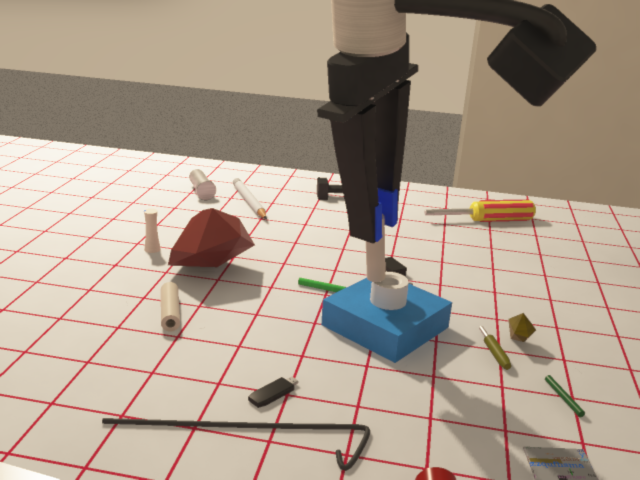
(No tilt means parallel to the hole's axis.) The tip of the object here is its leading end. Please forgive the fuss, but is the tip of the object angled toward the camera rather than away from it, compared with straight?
No

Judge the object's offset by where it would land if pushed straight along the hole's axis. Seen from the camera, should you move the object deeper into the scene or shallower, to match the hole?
Deeper

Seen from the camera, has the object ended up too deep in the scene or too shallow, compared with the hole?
Too shallow

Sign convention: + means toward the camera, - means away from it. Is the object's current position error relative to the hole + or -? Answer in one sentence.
The error is +.

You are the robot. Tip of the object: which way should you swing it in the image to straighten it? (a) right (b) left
b

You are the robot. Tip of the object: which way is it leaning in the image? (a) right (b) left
a

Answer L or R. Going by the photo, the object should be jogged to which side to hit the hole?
R

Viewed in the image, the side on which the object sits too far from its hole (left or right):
Left

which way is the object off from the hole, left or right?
left
